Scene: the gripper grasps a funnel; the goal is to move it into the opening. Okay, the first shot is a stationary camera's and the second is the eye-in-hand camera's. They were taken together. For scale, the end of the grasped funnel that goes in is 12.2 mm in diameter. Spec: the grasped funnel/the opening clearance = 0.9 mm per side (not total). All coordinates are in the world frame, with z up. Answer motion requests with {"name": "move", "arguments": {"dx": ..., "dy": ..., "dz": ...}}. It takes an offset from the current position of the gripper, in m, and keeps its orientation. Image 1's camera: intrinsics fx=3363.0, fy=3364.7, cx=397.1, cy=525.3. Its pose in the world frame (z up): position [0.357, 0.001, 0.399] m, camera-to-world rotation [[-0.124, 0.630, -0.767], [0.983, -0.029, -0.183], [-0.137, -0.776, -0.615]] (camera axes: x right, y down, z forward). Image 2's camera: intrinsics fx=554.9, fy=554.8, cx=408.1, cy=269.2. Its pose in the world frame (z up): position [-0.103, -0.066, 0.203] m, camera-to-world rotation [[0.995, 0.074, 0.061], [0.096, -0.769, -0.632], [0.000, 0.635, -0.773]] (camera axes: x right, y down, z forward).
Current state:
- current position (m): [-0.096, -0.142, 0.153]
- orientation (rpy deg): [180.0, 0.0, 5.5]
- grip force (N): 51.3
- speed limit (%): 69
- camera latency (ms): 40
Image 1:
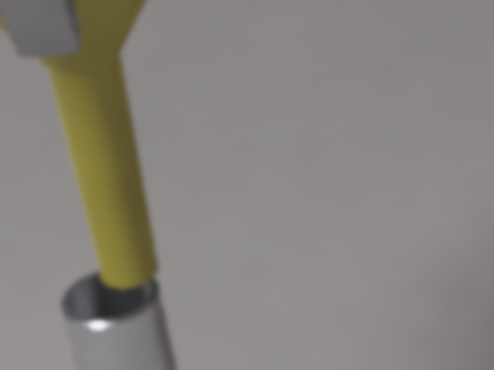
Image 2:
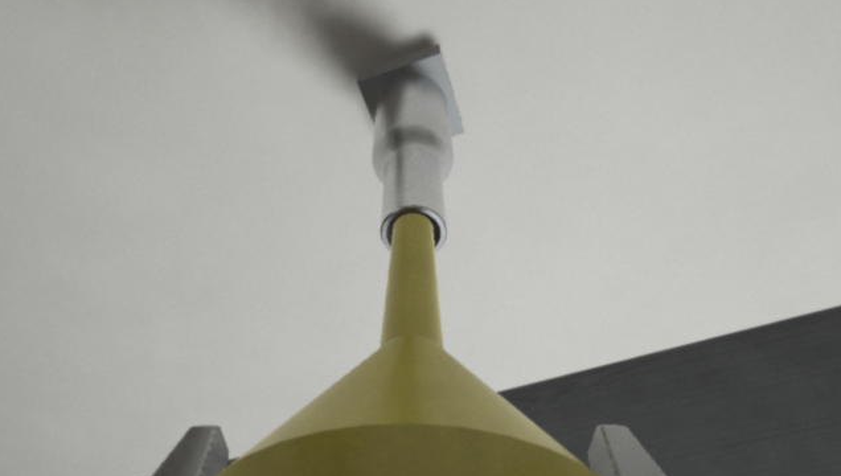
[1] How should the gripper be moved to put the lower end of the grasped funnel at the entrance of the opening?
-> {"name": "move", "arguments": {"dx": 0.001, "dy": -0.004, "dz": -0.004}}
